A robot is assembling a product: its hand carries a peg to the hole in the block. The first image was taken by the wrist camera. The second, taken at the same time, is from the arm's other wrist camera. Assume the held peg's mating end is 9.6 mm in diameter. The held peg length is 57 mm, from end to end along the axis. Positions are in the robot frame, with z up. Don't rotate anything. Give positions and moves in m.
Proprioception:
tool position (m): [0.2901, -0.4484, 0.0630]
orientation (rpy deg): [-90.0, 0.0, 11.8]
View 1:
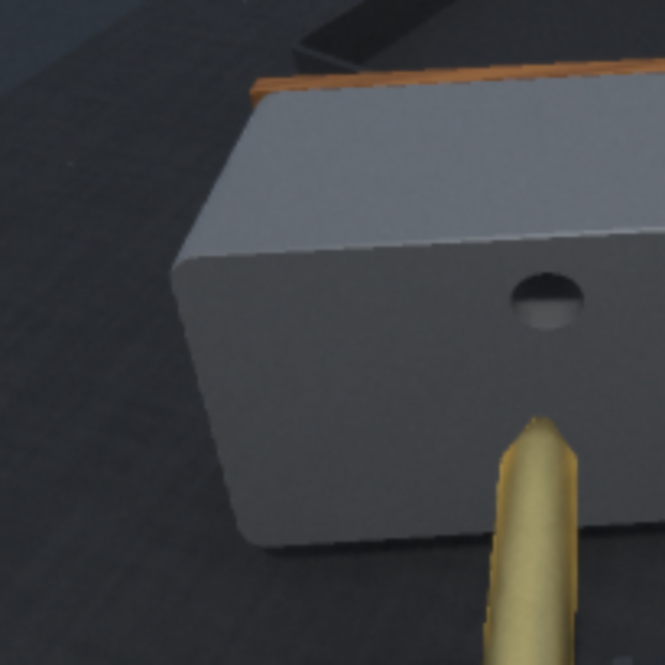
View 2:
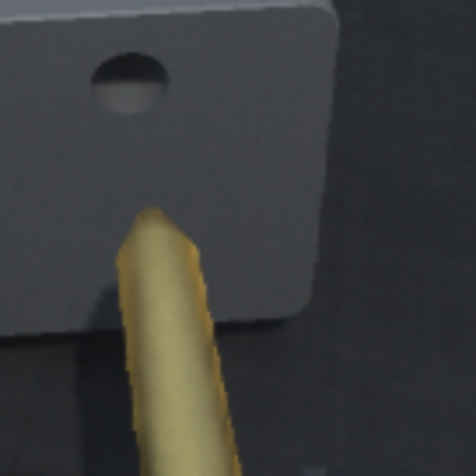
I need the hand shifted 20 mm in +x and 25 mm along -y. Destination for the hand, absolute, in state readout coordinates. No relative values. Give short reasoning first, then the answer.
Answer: Now at [0.2901, -0.4484, 0.0630]
Move by [0.0200, -0.0250, 0.0000]
x: 0.2901 + 0.0200 = 0.3101
y: -0.4484 - 0.0250 = -0.4734
z: 0.0630 + 0.0000 = 0.0630
=> [0.3101, -0.4734, 0.0630]
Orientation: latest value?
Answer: [-90.0, 0.0, 11.8]
